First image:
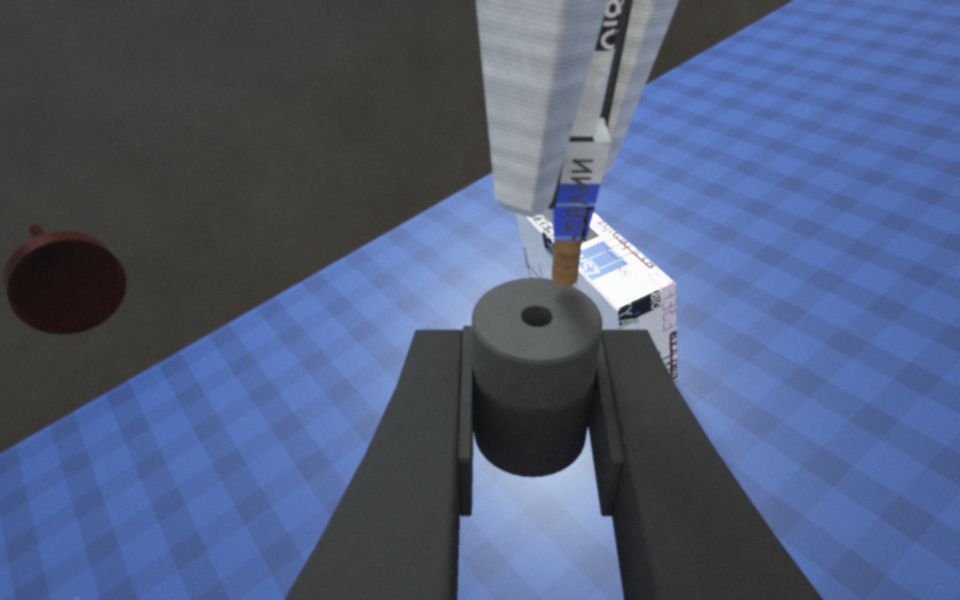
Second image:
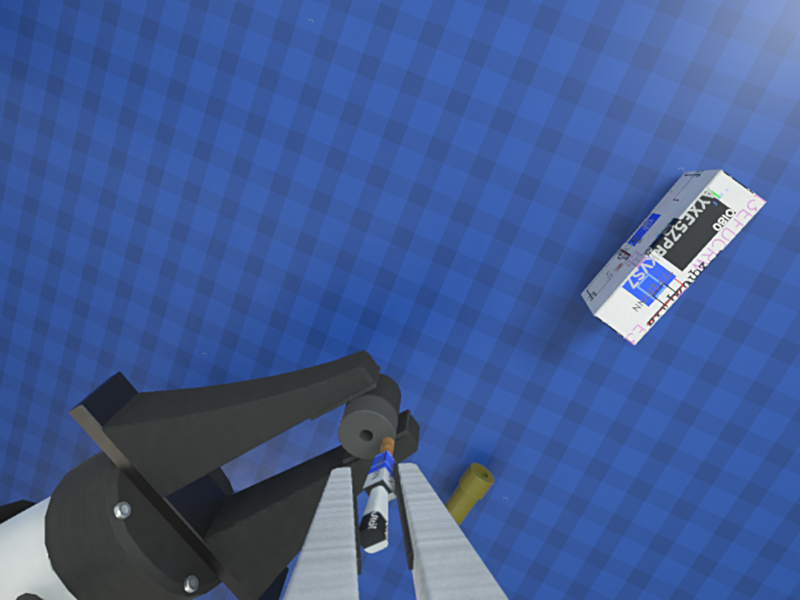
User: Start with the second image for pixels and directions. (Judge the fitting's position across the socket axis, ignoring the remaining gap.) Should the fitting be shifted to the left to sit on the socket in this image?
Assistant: Yes
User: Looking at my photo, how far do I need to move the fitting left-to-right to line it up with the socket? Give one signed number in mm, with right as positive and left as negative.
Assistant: -6.6 mm
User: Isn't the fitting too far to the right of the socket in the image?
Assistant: Yes
